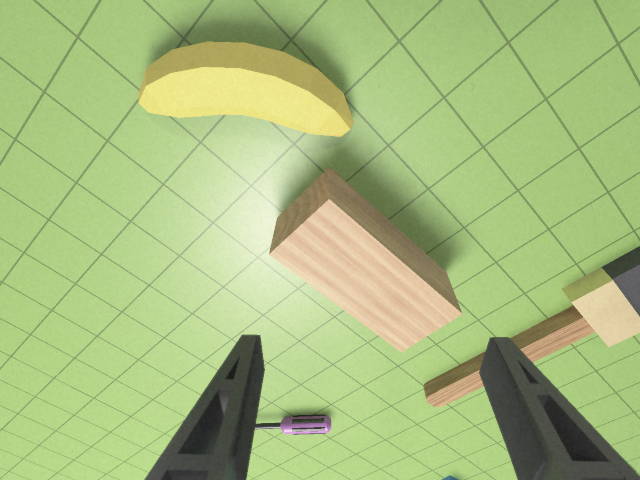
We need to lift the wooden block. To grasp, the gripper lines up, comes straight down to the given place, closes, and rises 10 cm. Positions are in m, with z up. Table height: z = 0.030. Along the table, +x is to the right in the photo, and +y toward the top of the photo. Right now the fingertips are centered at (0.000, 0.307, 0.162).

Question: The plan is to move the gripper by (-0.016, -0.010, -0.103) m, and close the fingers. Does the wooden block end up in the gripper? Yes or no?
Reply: No

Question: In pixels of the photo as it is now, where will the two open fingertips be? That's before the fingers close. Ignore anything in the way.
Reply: (260, 203) and (381, 204)

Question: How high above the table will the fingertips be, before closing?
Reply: 0.029 m
